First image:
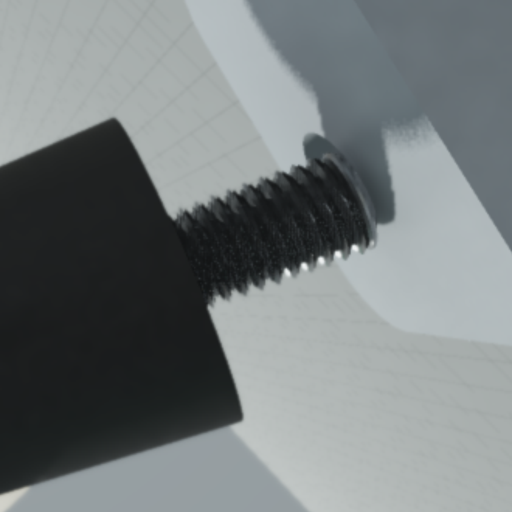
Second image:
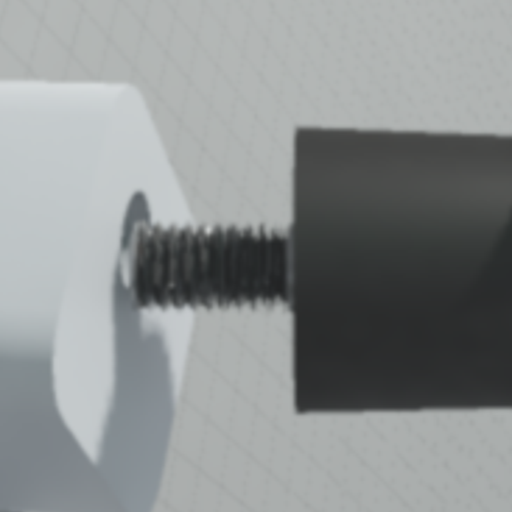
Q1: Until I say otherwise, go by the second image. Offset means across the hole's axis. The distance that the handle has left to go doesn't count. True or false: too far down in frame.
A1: True
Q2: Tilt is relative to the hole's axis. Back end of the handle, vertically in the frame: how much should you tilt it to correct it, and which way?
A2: 3°, down
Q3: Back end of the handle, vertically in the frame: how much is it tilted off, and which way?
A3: 3°, up
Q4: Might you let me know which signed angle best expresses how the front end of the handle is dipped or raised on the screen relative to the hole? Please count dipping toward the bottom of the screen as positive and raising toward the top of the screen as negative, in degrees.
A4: +3°
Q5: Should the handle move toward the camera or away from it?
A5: away
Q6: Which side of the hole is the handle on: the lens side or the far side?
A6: the lens side
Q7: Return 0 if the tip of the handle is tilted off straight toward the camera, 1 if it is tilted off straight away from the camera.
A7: 0
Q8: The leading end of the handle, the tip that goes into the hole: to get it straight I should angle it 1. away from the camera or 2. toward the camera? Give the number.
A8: 1
